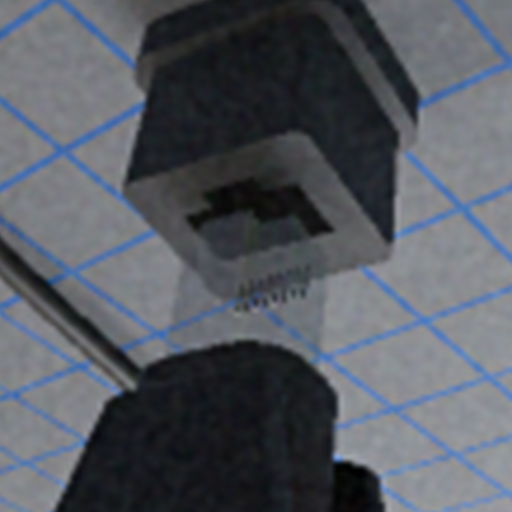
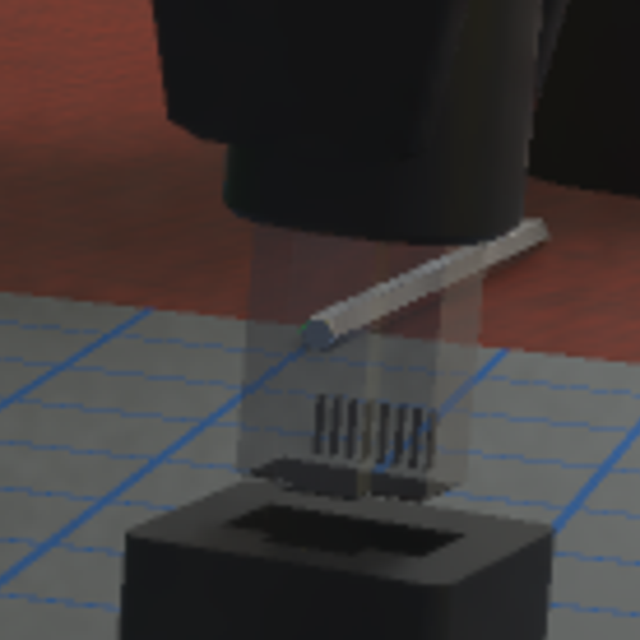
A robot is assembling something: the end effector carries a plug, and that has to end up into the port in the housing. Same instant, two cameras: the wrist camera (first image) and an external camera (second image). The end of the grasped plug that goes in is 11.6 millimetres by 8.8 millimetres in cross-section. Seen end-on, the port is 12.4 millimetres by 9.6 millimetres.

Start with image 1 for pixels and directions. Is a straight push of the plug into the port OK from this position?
Yes. It's lined up and straight, so guide it straight in.
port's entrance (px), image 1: (258, 224)
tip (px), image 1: (256, 250)
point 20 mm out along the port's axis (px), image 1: (232, 407)
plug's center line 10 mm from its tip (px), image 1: (244, 339)
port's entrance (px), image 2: (344, 530)
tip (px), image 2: (350, 479)
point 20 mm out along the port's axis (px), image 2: (372, 185)
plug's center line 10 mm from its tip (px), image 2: (364, 308)
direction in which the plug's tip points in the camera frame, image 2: [-0.09, 0.99, 0.14]
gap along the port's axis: 2.9 mm
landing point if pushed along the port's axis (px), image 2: (346, 528)
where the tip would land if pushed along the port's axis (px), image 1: (260, 226)
